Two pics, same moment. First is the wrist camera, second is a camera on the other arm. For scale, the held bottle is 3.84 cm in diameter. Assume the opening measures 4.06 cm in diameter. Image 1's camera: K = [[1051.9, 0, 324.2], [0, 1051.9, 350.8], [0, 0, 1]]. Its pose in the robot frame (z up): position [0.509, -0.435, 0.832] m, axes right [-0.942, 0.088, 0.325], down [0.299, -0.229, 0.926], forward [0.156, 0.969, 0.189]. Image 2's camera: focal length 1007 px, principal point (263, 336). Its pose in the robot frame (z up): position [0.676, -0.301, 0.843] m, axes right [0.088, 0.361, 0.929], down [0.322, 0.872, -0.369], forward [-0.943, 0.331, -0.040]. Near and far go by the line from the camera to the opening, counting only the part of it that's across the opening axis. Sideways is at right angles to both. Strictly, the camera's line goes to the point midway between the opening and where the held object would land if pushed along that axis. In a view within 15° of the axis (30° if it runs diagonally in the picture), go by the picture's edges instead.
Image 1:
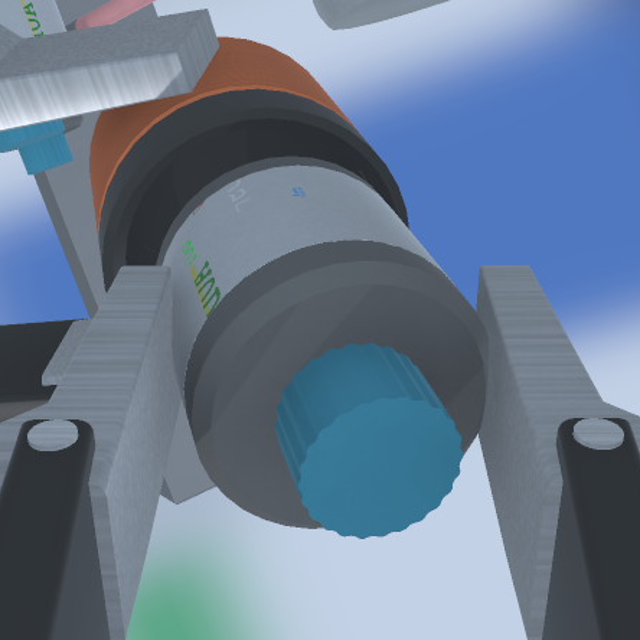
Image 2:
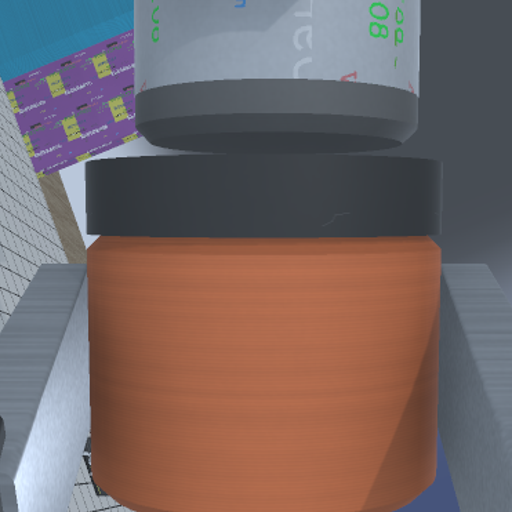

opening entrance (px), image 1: (260, 260)
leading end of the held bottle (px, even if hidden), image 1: (279, 272)
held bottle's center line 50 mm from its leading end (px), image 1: (377, 460)
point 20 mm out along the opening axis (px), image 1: (287, 321)
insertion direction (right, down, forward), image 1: [-0.23, -0.49, 0.84]
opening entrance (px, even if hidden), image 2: (263, 164)
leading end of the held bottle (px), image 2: (276, 144)
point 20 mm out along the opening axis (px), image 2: (263, 11)
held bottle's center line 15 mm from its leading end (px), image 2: (276, 32)
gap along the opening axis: 2.7 mm
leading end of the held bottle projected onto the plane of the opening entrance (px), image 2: (276, 164)
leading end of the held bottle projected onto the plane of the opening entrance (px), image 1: (276, 265)
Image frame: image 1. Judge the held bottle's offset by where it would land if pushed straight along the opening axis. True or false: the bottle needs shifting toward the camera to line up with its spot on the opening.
True
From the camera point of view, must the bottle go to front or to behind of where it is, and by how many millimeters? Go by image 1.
To front, 1.9 mm
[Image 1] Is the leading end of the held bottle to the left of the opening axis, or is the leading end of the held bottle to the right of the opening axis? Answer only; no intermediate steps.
right
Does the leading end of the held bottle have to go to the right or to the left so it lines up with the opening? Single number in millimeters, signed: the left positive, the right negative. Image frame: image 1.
1.8
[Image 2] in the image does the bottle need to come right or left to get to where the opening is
left
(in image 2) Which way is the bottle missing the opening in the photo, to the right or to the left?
It's missing it to the right.
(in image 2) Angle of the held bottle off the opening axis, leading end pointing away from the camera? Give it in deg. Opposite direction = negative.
-1
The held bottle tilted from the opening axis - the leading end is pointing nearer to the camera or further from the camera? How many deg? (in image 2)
nearer, 1°
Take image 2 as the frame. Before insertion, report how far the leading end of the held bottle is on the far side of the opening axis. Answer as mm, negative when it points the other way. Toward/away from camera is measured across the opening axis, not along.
2.0
